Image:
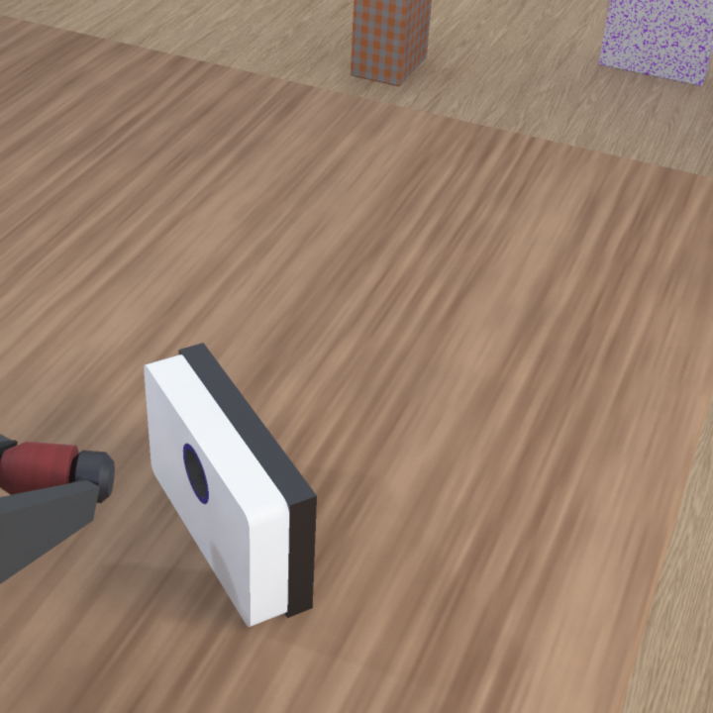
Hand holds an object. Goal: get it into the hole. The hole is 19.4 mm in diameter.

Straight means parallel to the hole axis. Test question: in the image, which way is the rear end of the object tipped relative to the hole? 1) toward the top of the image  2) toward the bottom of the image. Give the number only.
1
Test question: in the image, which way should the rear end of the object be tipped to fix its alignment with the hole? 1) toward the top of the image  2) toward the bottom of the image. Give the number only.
2
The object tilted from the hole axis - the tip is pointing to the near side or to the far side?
Near side
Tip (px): (111, 478)
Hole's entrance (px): (195, 473)
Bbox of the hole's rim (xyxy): [185, 448, 206, 498]
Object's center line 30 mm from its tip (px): (28, 471)
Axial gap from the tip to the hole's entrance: 30.1 mm
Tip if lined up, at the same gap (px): (118, 499)
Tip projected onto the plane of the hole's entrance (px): (187, 453)
